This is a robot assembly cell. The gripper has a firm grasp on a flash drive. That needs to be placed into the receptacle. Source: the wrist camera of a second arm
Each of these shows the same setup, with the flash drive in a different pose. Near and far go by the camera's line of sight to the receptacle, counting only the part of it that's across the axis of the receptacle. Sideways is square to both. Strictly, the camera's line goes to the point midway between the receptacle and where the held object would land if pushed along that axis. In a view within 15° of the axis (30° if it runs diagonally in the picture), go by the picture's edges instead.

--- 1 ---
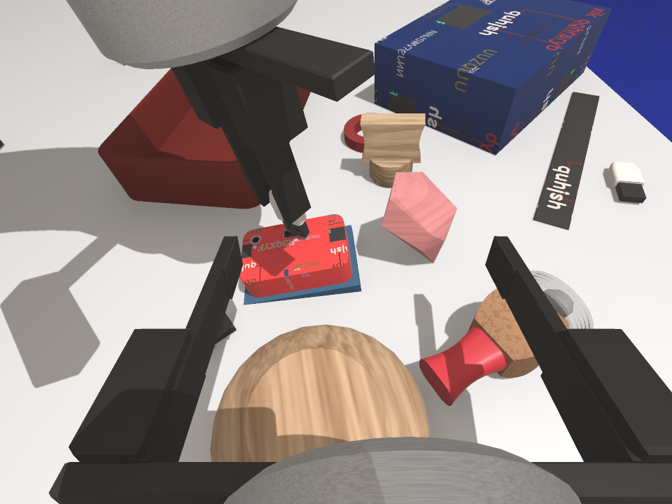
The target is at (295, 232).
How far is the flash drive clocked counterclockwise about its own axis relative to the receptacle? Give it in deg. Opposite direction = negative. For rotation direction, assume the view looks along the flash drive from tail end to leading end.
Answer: -34

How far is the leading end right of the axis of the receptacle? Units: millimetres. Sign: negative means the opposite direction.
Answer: 1.5

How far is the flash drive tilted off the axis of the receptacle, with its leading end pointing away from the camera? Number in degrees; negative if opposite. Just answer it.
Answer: 3
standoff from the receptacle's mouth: 2.7 mm

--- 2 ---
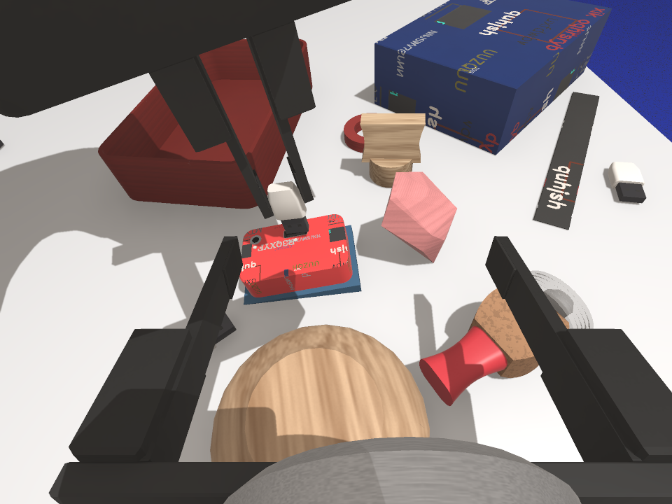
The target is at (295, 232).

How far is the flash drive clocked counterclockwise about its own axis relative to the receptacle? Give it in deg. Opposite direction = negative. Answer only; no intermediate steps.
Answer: -7

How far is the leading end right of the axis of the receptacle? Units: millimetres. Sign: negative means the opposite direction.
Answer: 1.7

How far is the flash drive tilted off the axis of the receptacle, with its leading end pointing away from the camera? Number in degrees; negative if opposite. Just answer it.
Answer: 0
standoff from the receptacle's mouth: 4.9 mm

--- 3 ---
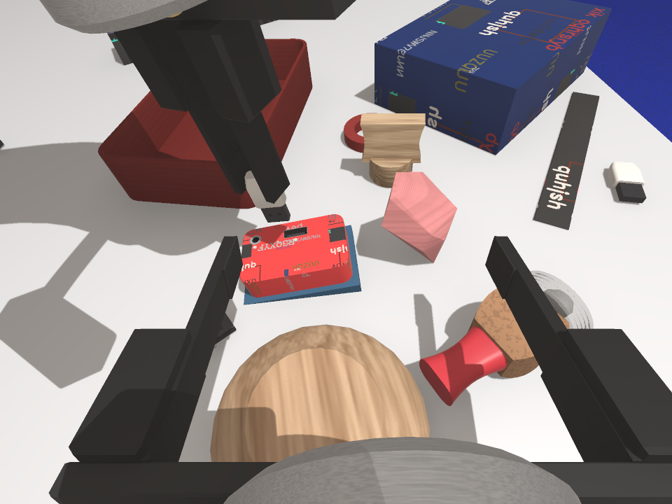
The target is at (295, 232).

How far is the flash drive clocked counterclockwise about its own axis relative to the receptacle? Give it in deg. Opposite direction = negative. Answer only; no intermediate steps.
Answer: -9

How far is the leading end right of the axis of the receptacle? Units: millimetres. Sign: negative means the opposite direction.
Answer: -5.1

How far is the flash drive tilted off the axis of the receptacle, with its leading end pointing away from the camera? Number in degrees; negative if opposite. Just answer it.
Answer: -1
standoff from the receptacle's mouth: 11.7 mm

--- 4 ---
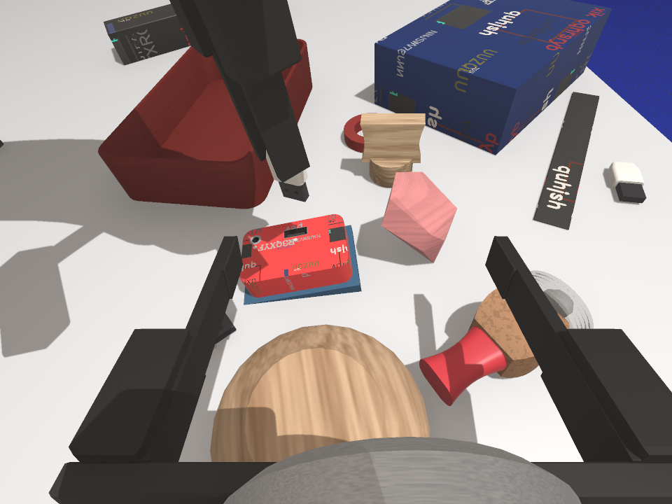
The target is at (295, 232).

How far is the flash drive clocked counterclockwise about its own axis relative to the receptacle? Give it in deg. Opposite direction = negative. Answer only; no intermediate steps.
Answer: -29

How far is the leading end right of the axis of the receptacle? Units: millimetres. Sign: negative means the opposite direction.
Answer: 7.1

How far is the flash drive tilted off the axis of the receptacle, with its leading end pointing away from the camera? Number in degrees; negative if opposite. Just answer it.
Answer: 4
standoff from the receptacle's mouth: 28.0 mm

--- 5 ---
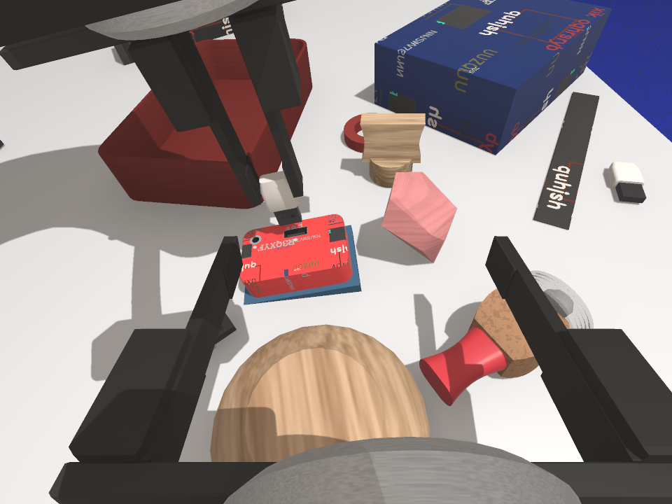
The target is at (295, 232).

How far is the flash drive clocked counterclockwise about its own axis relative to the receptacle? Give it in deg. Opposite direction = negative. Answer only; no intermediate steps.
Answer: 0

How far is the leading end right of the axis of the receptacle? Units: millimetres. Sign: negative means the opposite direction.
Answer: 0.0

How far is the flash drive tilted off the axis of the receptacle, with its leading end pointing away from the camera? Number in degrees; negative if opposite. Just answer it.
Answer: 0
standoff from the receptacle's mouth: 9.1 mm

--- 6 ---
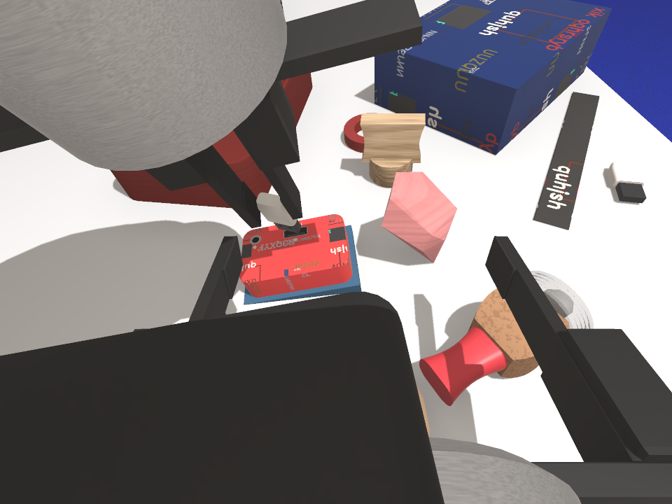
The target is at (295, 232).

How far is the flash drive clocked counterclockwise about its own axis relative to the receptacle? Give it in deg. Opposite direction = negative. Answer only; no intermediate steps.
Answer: -25

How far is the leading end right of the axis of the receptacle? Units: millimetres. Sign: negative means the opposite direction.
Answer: -1.7

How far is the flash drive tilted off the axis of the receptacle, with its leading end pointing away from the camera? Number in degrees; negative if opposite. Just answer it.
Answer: 16
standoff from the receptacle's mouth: 8.4 mm

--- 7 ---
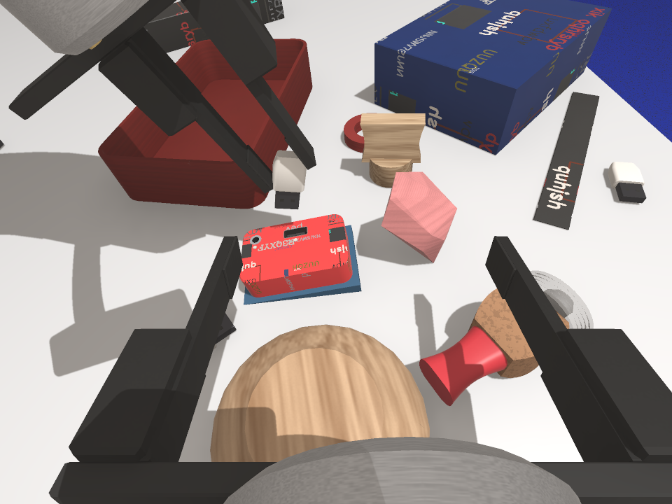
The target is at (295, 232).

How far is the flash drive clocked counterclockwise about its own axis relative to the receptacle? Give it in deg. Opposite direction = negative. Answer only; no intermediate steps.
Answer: 1
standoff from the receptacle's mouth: 16.7 mm

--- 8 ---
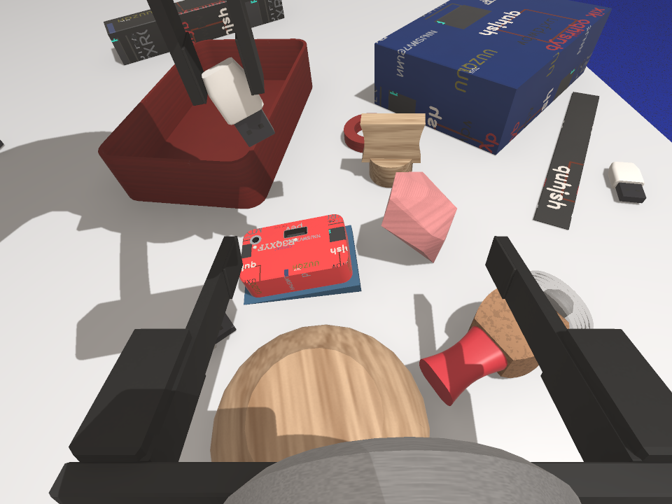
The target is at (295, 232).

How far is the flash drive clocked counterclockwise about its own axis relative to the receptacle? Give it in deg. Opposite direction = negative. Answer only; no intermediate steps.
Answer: 13

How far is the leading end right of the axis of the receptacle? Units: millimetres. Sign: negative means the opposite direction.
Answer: 2.1
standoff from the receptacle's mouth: 61.9 mm
